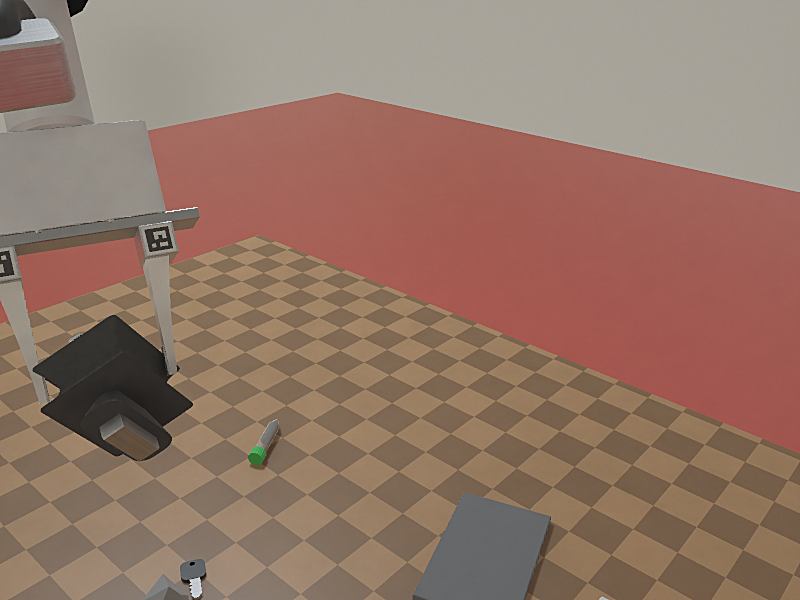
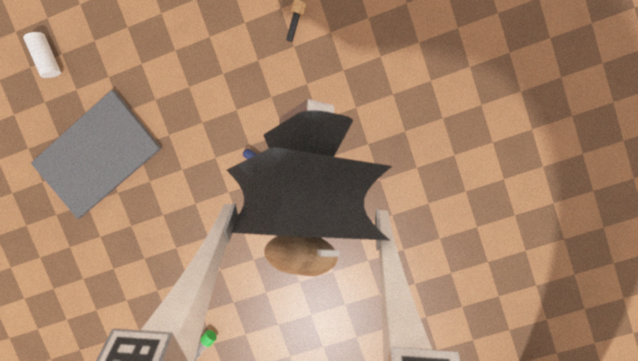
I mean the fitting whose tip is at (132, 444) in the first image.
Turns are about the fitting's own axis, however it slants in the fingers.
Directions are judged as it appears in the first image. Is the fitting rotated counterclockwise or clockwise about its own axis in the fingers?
counterclockwise
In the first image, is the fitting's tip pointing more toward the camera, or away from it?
toward
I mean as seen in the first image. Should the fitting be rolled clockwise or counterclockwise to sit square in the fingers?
clockwise
